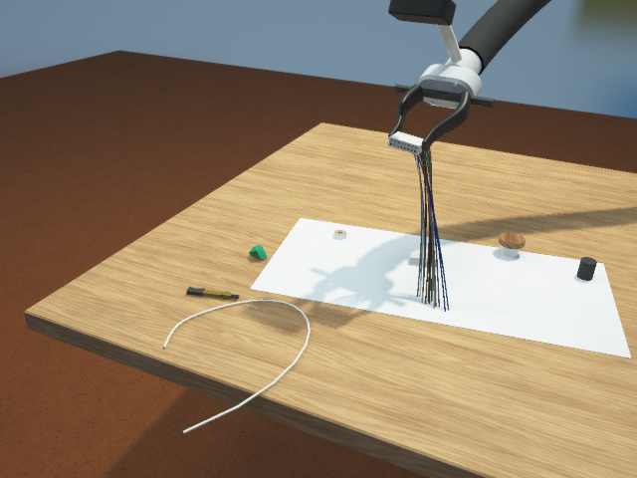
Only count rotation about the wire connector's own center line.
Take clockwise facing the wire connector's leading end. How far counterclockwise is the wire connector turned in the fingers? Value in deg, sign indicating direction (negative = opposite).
-7

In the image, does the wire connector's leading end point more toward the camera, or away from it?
Toward
